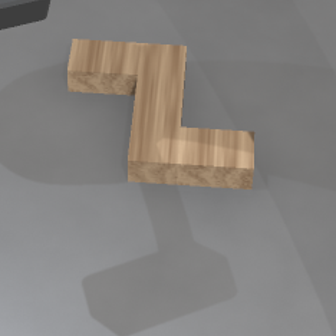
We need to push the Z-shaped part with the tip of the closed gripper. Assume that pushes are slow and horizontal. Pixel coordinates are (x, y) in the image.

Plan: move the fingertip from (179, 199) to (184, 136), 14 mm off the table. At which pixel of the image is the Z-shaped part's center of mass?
(158, 110)

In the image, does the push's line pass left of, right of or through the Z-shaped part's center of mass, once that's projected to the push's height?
Right of it

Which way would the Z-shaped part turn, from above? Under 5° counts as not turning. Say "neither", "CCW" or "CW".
CCW
